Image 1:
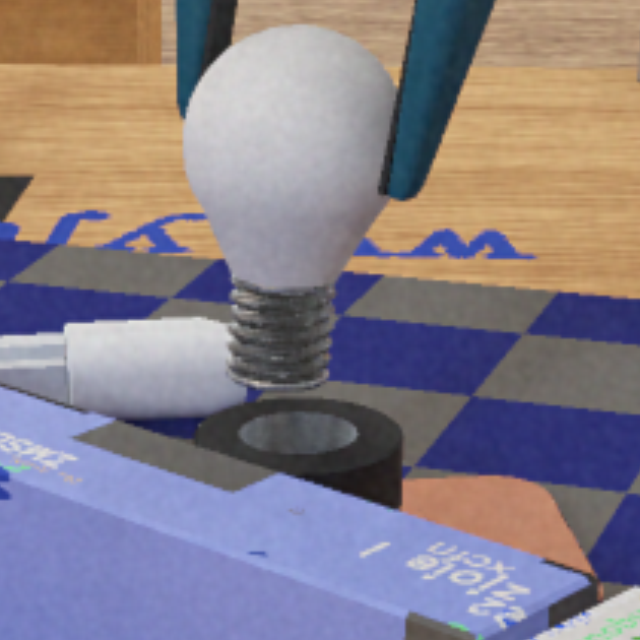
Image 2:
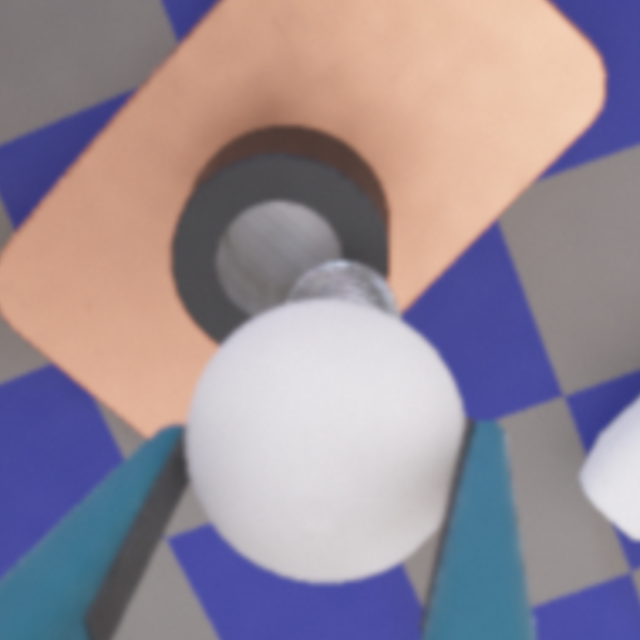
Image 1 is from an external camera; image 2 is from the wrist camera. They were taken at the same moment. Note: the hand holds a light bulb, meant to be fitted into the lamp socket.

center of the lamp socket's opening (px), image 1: [298, 432]
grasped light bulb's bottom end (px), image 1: [276, 376]
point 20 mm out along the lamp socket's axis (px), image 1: [299, 283]
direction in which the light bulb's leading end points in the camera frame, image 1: [-0.03, 0.89, 0.45]
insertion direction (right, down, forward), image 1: [0.04, 0.88, 0.47]
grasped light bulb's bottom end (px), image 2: [342, 313]
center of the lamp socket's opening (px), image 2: [279, 263]
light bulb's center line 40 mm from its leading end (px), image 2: [320, 486]
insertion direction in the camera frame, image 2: [-0.16, -0.39, 0.91]
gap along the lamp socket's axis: 4.5 mm
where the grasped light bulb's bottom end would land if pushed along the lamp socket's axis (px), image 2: [343, 300]
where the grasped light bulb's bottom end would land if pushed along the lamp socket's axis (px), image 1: [276, 409]
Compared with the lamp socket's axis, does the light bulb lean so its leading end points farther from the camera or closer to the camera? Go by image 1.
closer
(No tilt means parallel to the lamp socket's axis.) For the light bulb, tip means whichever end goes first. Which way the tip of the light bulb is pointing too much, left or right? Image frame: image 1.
It points too much to the left.
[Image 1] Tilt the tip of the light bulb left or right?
Right
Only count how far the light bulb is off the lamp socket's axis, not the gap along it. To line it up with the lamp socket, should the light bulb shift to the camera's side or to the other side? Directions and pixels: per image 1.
the camera's side
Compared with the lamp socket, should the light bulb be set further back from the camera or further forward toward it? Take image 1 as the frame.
Further forward
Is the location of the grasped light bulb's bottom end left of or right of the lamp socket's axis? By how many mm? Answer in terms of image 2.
right, 8.4 mm
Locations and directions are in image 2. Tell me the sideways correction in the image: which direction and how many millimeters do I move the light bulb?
Left, 8.4 mm
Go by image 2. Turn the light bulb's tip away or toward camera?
away
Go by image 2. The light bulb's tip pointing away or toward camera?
toward
